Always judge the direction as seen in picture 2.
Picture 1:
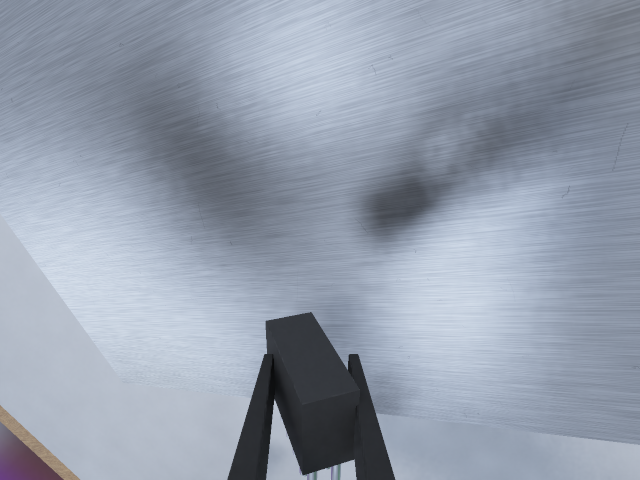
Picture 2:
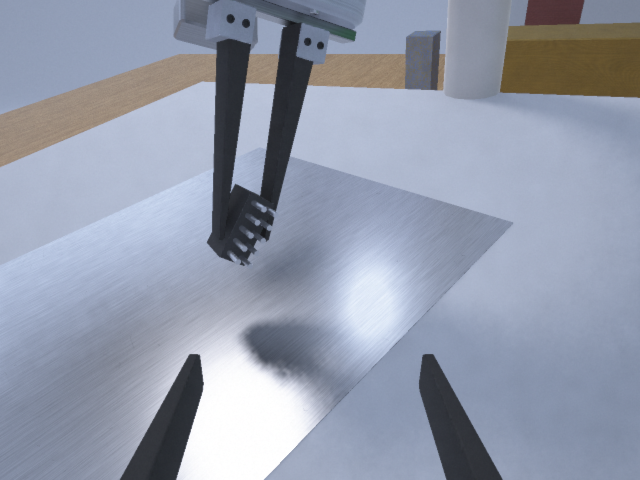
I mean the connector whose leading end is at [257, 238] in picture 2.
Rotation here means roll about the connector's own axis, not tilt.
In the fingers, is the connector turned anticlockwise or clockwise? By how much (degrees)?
19° clockwise
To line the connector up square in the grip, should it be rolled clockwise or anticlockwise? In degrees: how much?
19° anticlockwise
